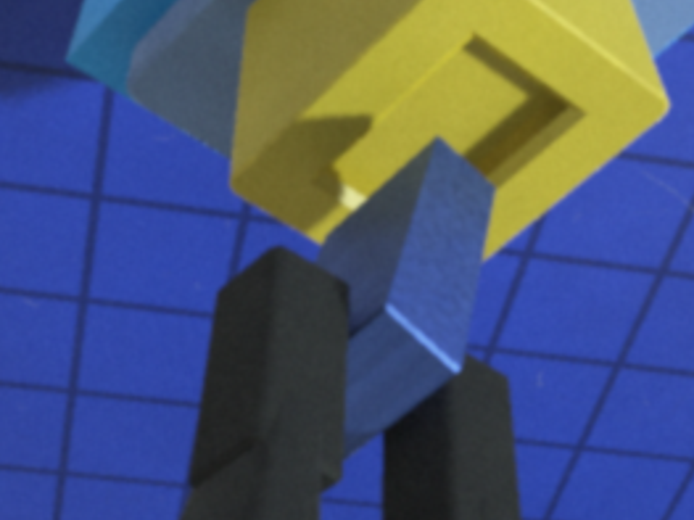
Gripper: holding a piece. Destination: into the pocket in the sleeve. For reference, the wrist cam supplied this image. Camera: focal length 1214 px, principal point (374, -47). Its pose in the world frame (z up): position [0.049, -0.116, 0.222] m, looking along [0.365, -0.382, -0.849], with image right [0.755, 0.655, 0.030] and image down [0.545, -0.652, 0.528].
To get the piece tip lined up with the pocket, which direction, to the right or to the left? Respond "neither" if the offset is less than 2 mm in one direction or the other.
right
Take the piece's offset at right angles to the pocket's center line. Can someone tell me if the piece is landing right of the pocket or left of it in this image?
It's landing left of it.
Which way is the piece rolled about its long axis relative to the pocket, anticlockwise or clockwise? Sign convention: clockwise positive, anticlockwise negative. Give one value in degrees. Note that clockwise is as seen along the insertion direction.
0.0
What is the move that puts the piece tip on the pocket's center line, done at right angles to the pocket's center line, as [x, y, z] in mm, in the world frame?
[1.7, 4.6, 0.0]
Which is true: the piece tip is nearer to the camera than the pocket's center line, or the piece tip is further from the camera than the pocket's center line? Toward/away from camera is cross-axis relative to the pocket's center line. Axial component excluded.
further
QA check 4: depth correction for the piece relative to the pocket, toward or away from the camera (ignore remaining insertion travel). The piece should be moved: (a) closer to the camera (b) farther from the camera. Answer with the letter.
a
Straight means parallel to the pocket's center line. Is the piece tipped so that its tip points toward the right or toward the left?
Its tip points toward the right.
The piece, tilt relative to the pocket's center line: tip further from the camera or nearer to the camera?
further
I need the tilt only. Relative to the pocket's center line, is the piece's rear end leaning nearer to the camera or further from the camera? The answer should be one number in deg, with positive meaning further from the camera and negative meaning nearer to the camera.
-13.8
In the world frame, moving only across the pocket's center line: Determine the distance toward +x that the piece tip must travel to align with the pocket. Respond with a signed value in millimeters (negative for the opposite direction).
1.7
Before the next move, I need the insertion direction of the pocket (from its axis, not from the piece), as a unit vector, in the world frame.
[0.00, 0.00, -1.00]
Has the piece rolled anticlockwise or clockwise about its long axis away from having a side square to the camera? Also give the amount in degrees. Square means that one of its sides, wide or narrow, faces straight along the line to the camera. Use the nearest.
clockwise, 27.5 degrees
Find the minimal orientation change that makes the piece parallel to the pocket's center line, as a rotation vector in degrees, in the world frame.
[1, 18, 0]
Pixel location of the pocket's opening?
(445, 148)
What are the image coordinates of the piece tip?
(409, 210)
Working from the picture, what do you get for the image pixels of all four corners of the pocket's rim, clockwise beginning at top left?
(324, 180), (473, 45), (571, 115), (421, 240)
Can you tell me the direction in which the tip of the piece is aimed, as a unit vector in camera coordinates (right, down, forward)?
[0.19, -0.32, 0.93]
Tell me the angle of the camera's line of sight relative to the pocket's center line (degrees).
41.3 degrees
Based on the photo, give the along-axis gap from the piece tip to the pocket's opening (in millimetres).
6.9 mm
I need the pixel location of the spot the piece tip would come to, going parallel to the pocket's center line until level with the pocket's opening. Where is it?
(406, 165)
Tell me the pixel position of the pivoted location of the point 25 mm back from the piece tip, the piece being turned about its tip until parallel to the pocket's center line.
(425, 414)
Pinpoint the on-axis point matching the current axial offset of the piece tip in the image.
(451, 192)
